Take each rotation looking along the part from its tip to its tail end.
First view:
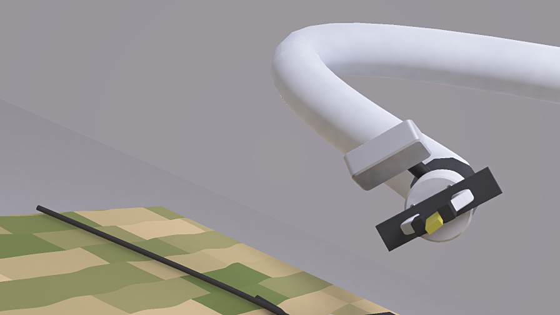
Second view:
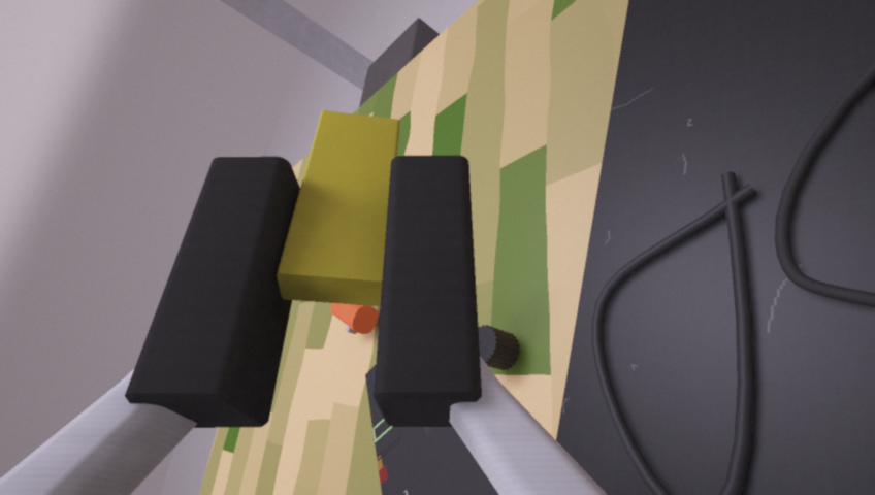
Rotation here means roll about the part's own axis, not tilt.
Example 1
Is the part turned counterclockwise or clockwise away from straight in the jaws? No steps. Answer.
counterclockwise
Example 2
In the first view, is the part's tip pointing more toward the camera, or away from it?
toward
